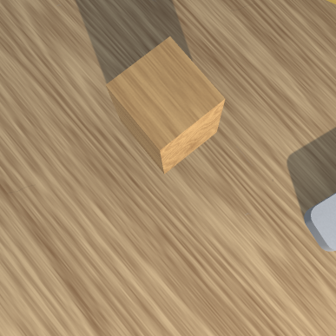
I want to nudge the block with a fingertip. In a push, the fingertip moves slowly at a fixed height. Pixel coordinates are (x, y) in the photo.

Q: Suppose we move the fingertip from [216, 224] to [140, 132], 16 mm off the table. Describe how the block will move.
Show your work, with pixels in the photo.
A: In the photo, it goes mostly up.
The center of mass is at [166, 111]. Projected to the push's height, it's at [167, 117].
The push's line passes left of the center of mass.
Pushing up, left of the center of mass, turns it clockwise.
Answer: It slides, and turns clockwise by about 35° (seen from above).
